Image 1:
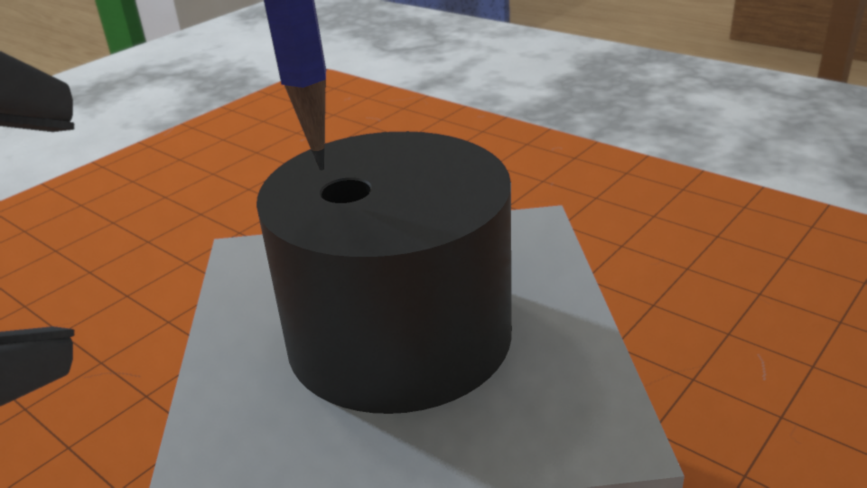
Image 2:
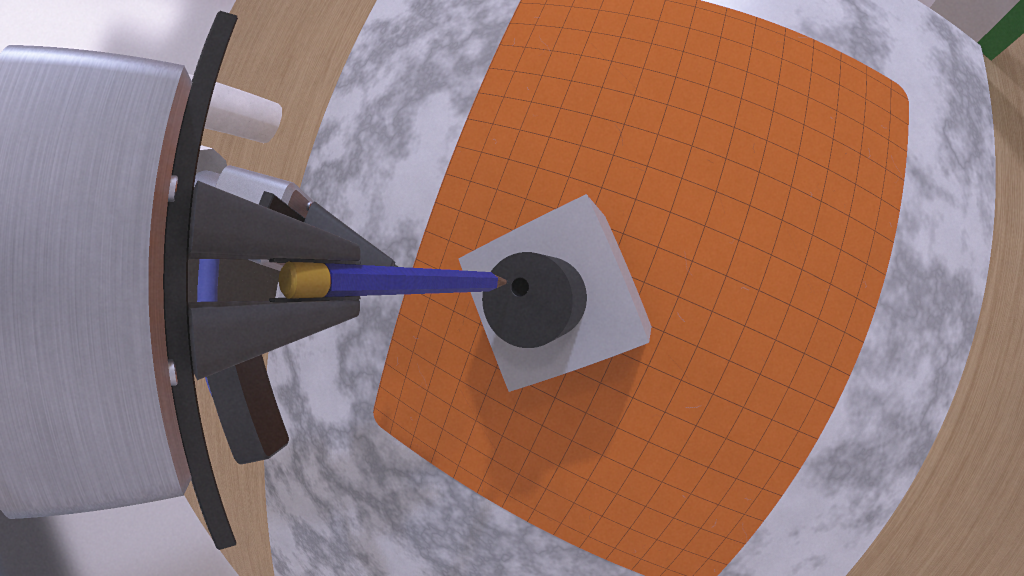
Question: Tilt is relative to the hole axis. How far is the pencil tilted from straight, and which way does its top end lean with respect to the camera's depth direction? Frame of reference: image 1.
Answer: 3 degrees, top end toward the camera
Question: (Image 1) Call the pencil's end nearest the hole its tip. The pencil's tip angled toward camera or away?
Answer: away
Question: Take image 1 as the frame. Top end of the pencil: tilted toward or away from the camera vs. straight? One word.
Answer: toward
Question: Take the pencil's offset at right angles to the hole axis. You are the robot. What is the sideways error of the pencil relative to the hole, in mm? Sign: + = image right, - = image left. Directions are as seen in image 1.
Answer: -4.1 mm
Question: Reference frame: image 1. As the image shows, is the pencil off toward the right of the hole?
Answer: No
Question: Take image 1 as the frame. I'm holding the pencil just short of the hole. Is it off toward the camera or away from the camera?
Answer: It's off toward the camera.
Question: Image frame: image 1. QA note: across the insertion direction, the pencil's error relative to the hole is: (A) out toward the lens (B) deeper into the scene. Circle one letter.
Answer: A
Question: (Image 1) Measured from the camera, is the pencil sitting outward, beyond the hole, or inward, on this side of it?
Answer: Inward
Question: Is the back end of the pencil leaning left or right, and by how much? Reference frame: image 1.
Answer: Left, 2°
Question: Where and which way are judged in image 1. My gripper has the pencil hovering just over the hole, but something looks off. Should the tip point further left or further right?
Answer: Further left.
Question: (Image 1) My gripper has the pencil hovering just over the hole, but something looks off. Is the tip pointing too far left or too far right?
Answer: Too far right.
